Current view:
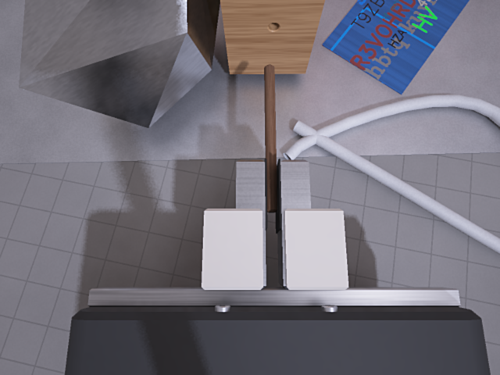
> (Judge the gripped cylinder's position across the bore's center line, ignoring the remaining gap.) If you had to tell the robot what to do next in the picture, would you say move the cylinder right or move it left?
I'd say move it right.
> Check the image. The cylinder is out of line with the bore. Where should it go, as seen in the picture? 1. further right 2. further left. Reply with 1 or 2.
1
